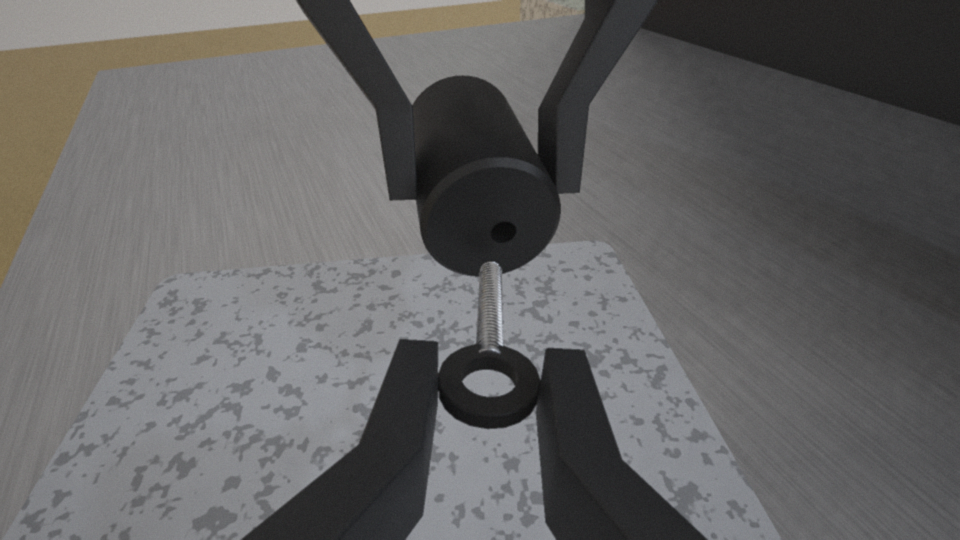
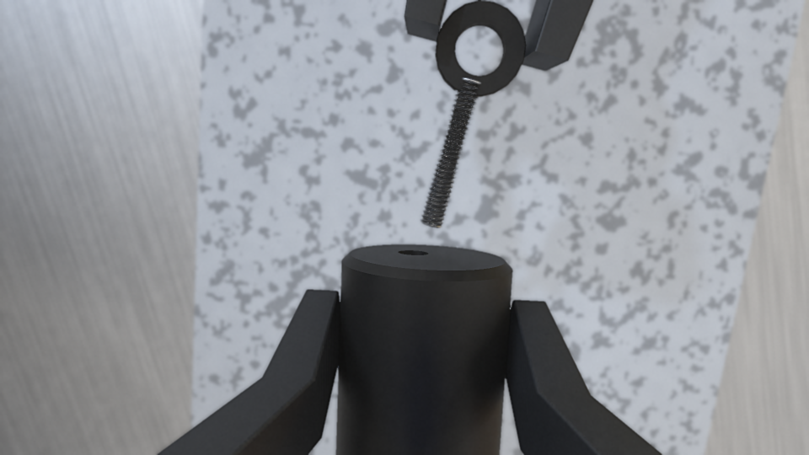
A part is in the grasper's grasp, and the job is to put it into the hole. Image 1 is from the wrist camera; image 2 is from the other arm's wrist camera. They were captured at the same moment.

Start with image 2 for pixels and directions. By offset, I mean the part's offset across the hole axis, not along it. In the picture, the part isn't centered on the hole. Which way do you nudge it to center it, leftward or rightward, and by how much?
Leftward, 3.8 mm
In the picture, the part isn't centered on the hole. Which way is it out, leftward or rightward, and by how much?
Rightward, 3.8 mm
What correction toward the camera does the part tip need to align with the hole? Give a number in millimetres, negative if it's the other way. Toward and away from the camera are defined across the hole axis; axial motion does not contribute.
8.0
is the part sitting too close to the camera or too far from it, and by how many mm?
too far from the camera, 8.0 mm
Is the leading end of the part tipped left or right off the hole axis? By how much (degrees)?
left, 12°
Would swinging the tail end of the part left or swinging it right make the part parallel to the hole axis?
left
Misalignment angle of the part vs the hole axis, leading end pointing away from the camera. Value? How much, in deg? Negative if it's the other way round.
8
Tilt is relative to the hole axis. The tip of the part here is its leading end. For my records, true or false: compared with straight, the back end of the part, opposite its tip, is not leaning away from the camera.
True
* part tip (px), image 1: [490, 270]
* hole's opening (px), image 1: [503, 232]
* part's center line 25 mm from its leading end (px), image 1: [489, 330]
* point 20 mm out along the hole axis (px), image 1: [521, 282]
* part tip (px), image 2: [430, 224]
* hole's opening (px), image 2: [413, 252]
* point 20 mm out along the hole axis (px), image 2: [417, 164]
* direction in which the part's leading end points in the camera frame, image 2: [-0.25, 0.94, 0.23]
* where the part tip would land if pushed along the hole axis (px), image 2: [429, 248]
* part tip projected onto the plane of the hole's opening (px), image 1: [486, 256]
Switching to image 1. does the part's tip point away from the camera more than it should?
yes
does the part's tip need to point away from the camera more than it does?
no
